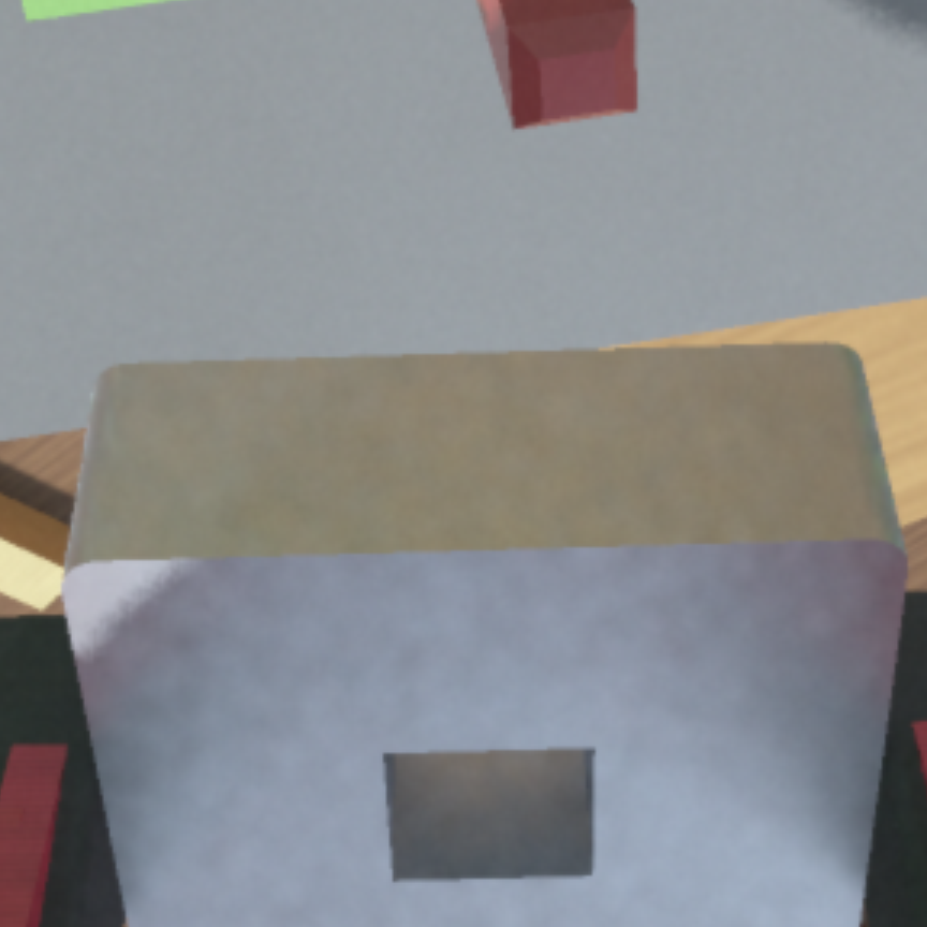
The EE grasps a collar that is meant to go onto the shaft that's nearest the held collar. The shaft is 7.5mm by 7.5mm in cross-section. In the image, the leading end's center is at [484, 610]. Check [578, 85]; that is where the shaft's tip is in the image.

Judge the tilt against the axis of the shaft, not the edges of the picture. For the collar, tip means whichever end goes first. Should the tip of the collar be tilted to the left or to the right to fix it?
The tip should be tilted to the left.
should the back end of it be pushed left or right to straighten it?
right
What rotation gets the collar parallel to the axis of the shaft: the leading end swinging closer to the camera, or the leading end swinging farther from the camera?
closer
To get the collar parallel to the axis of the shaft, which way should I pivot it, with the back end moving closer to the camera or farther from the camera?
farther
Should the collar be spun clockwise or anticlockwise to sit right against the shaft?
anticlockwise
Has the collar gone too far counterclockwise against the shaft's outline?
No
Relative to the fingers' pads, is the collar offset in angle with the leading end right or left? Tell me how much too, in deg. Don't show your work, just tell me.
0.0 deg
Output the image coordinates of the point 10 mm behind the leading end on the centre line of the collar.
[490, 793]
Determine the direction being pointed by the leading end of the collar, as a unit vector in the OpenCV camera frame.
[0.00, -0.62, 0.78]
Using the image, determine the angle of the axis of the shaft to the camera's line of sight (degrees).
37.7
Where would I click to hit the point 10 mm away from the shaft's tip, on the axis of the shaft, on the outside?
[613, 191]
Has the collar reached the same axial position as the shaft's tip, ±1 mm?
no
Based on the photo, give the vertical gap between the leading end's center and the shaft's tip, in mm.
38.6
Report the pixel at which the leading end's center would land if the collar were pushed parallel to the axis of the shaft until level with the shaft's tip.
[377, 102]
